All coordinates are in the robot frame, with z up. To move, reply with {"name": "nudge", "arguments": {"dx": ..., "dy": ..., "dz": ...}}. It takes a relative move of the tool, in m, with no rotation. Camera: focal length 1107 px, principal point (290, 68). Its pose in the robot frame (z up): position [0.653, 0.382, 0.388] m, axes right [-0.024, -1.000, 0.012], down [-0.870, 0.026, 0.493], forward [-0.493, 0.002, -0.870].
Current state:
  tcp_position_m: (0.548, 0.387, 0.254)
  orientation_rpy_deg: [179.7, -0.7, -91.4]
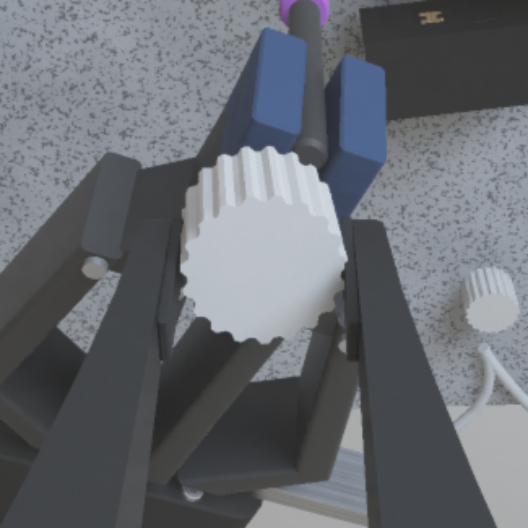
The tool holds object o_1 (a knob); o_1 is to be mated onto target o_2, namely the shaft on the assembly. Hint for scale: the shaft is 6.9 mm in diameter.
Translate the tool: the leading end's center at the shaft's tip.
{"name": "nudge", "arguments": {"dx": 0.000, "dy": -0.008, "dz": -0.015}}
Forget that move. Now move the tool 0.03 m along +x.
{"name": "nudge", "arguments": {"dx": 0.030, "dy": 0.000, "dz": 0.000}}
